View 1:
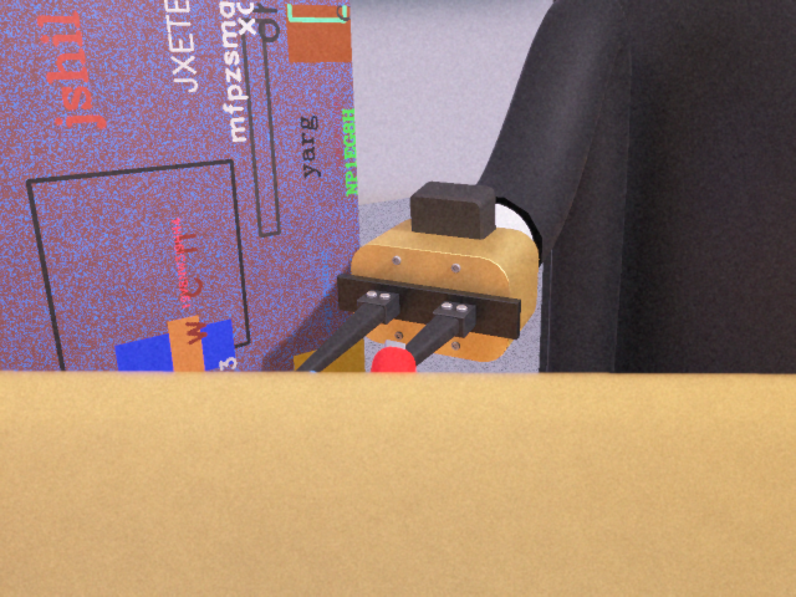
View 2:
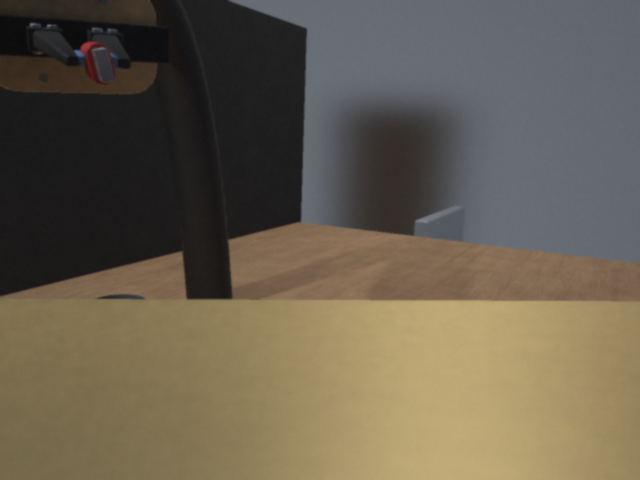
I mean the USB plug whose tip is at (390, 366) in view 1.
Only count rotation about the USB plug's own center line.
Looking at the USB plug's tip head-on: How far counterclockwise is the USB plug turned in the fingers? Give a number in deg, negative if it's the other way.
+12

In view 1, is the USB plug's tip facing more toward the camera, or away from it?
Away

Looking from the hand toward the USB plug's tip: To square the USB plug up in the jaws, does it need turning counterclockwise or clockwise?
Counterclockwise
